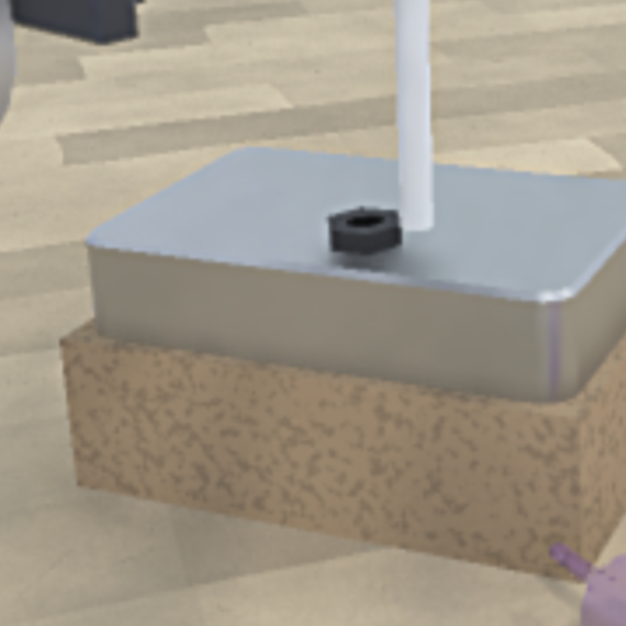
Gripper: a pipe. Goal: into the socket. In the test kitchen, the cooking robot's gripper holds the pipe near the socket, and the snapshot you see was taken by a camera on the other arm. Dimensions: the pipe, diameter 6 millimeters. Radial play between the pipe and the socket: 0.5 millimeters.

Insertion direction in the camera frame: [0.03, 0.96, 0.29]
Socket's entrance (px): (364, 220)
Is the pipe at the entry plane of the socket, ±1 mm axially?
Yes
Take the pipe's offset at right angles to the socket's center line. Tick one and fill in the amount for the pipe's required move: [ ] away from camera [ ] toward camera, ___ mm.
Away from camera, 5.1 mm
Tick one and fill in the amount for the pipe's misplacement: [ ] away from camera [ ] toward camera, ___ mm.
Toward camera, 5.1 mm
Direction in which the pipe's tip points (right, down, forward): [0.02, 0.96, 0.28]
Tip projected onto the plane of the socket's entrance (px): (417, 226)
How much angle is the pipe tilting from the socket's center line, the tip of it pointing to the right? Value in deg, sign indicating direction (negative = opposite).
-1
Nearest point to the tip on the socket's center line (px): (364, 219)
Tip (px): (417, 225)
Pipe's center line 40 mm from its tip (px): (411, 13)
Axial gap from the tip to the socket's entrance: 0.2 mm
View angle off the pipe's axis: 71°
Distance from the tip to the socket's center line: 11.0 mm
